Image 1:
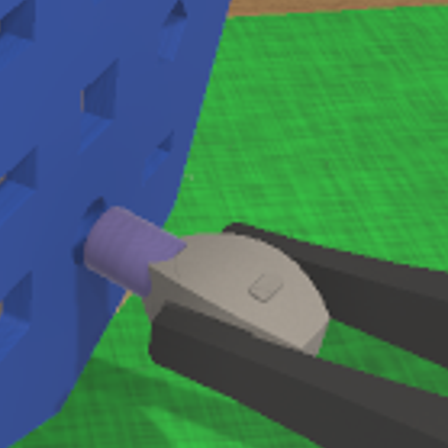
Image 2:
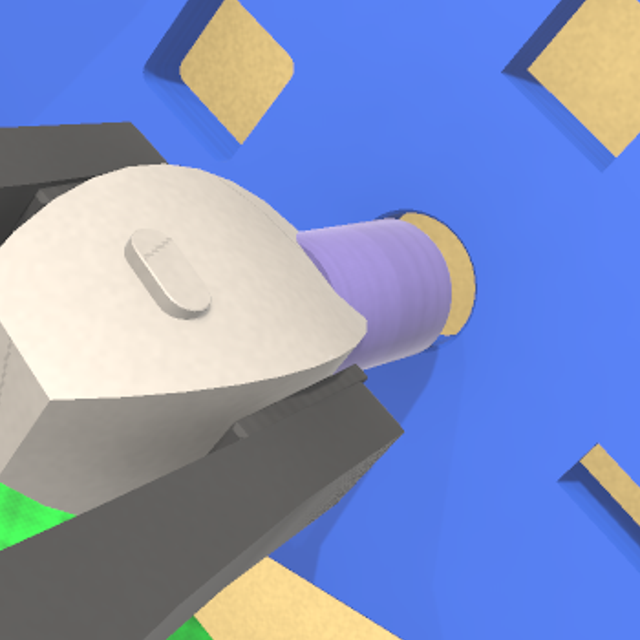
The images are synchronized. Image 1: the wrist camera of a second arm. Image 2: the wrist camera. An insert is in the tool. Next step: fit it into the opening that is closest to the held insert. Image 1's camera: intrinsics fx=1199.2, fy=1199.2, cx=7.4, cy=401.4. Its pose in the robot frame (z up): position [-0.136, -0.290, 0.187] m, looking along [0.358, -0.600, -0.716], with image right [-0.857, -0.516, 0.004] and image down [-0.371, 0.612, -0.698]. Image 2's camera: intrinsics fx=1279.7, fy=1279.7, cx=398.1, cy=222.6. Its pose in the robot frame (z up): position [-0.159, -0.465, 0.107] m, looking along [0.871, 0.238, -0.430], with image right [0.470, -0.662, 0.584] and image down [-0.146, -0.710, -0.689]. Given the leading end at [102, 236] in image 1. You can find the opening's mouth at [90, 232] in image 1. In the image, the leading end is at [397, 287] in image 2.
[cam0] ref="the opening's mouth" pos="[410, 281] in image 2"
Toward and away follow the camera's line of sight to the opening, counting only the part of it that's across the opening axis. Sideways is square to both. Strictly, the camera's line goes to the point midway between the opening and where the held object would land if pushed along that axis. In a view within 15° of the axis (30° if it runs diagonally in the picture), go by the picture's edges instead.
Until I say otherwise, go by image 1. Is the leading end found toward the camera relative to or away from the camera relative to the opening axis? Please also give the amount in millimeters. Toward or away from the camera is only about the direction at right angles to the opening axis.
0.0 mm
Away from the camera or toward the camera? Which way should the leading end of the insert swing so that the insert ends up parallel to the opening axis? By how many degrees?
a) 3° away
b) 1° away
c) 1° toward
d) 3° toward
d
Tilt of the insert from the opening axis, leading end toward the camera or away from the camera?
away
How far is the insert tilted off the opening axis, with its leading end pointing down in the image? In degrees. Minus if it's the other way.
-8
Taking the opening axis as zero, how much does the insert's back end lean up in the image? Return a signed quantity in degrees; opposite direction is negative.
-8
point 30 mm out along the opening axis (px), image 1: [248, 289]
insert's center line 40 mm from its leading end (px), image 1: [300, 345]
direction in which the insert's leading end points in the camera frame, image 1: [-0.78, -0.50, 0.39]
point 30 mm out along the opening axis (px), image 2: [205, 364]
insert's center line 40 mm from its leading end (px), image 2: [8, 374]
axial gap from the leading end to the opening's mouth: 2.4 mm
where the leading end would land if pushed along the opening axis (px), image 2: [410, 281]
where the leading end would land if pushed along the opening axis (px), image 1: [90, 232]
